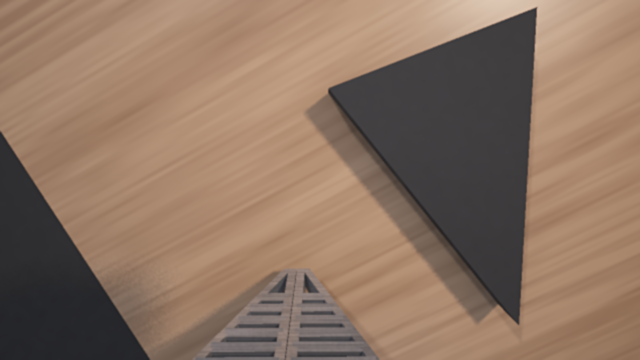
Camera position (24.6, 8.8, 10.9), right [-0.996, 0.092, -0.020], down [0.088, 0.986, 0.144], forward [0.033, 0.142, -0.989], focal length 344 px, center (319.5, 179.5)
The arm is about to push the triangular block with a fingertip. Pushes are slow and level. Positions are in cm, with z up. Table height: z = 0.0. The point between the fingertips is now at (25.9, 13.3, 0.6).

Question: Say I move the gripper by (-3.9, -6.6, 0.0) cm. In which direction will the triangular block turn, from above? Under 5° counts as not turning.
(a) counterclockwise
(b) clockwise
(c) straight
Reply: b

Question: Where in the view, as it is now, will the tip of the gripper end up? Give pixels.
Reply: (409, 43)

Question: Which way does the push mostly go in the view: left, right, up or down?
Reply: up

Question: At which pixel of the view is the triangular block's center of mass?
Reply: (453, 146)

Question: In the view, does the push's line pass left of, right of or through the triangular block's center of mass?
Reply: Left of it

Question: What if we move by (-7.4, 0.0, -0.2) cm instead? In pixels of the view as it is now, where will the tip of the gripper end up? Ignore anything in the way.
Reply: (532, 254)
